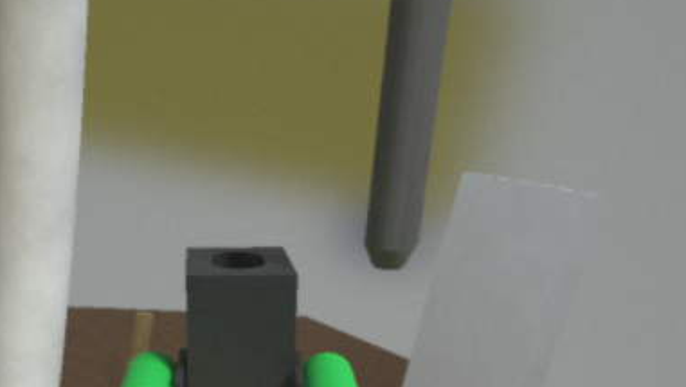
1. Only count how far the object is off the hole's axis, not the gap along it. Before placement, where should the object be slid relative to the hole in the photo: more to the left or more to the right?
It should be slid more to the left.
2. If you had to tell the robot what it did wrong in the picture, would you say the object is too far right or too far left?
I'd say it's too far right.
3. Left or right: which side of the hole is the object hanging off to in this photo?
right
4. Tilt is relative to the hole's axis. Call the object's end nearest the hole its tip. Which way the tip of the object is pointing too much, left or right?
It points too much to the left.
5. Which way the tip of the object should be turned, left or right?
It should be turned to the right.
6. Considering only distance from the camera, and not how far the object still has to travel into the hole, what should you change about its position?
Move it farther from the camera
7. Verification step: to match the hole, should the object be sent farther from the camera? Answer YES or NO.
YES
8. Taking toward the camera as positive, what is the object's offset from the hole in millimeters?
11.4 mm
